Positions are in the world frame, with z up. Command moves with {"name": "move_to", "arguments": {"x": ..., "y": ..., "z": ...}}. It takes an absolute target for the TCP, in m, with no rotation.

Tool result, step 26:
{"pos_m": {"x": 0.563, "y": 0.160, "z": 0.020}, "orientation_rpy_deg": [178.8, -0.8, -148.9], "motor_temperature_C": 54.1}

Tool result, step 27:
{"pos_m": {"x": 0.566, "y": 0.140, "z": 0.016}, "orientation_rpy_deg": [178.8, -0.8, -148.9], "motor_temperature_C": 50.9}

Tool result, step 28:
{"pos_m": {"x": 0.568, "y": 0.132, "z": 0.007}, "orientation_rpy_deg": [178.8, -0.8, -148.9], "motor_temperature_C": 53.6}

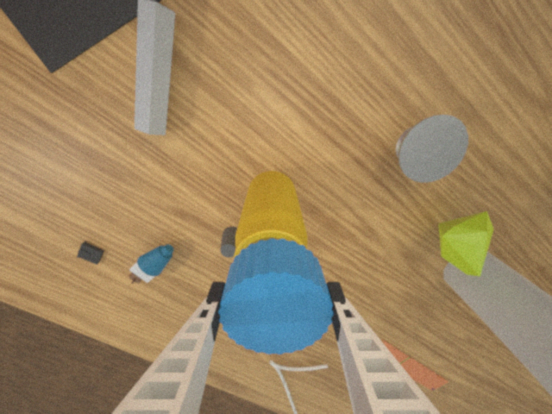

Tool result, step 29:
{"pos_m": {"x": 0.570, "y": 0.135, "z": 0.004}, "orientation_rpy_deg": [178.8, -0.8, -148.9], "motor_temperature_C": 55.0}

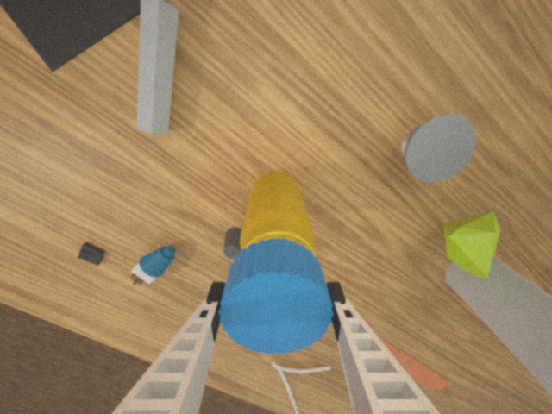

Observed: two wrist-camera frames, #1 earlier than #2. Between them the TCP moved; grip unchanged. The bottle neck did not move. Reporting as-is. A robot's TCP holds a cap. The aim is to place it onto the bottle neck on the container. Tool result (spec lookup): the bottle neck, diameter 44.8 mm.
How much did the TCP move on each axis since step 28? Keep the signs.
{"x": 0.002, "y": 0.003, "z": -0.003}
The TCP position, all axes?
{"x": 0.570, "y": 0.135, "z": 0.004}
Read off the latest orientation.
[178.8, -0.8, -148.9]
